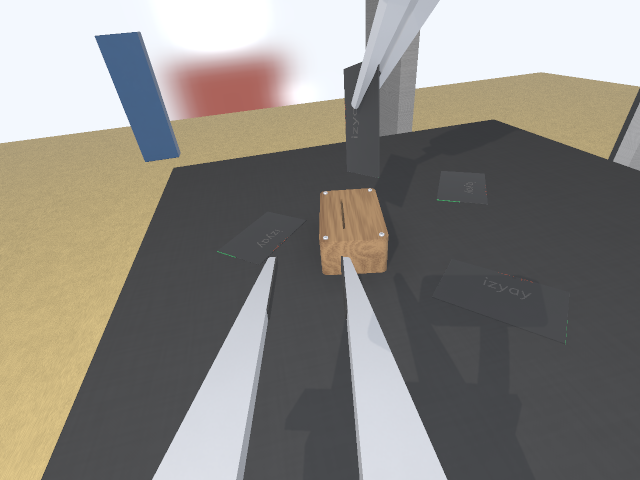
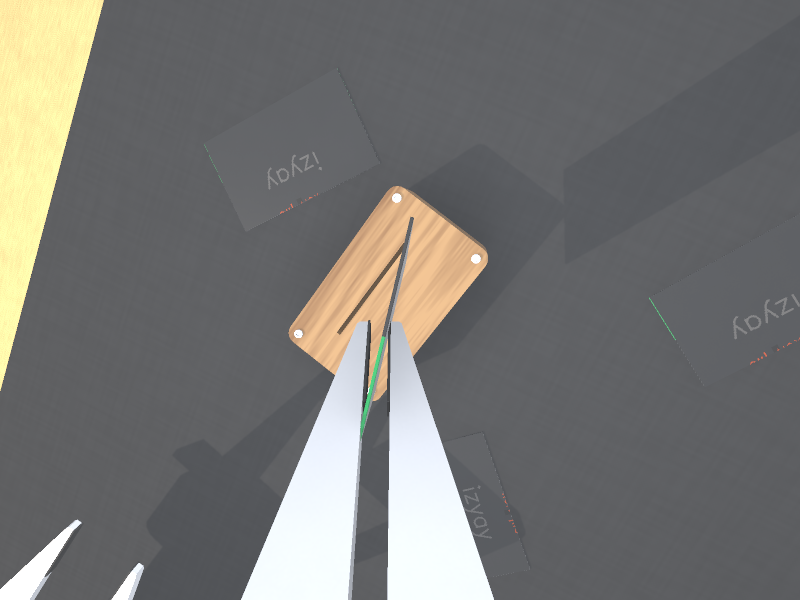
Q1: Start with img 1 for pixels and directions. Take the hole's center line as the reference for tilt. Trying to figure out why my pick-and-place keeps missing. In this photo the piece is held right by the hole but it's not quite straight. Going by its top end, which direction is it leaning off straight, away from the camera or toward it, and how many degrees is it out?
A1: Away from the camera, 15°

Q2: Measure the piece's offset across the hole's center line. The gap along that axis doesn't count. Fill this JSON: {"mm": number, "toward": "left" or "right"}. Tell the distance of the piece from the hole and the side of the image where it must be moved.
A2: {"mm": 17.9, "toward": "left"}

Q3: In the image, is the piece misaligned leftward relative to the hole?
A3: No

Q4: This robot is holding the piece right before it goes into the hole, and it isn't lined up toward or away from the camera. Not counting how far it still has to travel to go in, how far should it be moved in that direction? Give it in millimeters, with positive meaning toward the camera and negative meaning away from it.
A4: +3.2 mm

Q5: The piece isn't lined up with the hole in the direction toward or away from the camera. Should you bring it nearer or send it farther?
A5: Nearer
